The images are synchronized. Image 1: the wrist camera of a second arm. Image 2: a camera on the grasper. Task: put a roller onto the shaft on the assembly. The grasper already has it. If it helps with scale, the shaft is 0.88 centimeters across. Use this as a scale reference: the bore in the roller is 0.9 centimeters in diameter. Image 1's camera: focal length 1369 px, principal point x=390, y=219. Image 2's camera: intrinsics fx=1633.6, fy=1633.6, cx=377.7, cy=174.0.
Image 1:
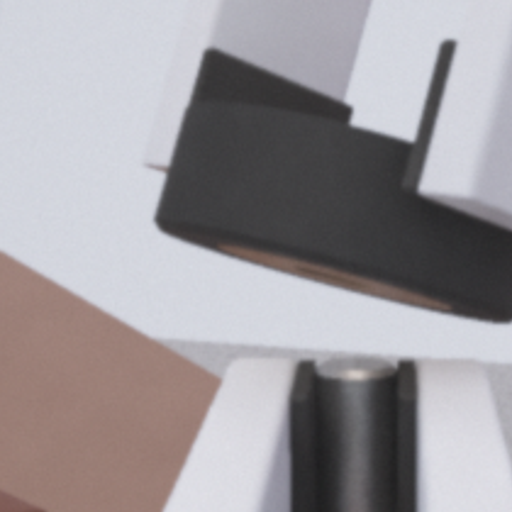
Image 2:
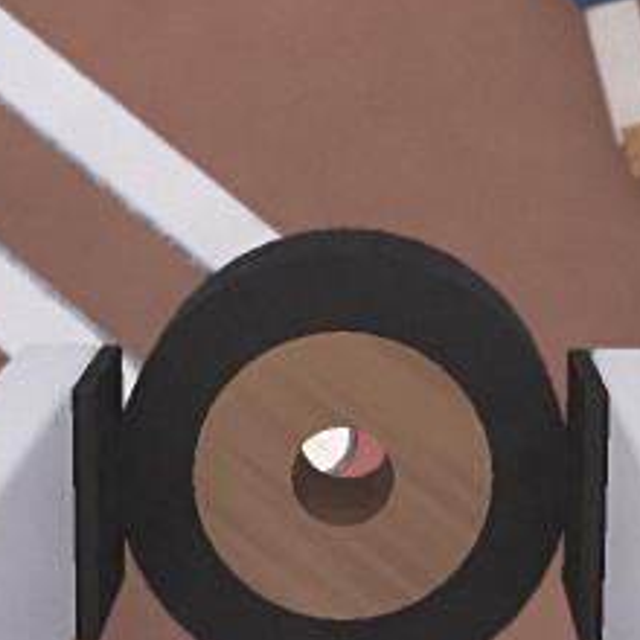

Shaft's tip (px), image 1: x=356, y=363
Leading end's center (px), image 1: x=334, y=278
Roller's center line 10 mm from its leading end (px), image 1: x=358, y=188
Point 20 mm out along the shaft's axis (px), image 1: x=356, y=174
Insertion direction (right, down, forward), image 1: [0.00, 1.00, 0.10]
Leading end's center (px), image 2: x=346, y=432
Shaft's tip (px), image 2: x=311, y=435
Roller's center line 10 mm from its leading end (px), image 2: x=343, y=466
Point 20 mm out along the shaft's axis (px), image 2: x=303, y=430
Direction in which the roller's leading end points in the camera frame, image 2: [0.01, -0.15, 0.99]
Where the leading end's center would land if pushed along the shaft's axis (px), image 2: x=348, y=434
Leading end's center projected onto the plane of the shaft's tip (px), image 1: x=334, y=358

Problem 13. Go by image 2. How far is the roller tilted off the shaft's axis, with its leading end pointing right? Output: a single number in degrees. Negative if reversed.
1

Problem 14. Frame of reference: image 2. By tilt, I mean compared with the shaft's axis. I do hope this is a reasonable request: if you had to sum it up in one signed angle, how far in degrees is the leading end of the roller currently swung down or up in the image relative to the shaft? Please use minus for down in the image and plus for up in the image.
+19°

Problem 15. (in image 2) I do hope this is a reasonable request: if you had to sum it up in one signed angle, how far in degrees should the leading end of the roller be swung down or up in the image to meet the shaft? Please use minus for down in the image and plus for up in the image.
-19°

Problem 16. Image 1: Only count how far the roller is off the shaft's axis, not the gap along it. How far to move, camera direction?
3 mm toward the camera.
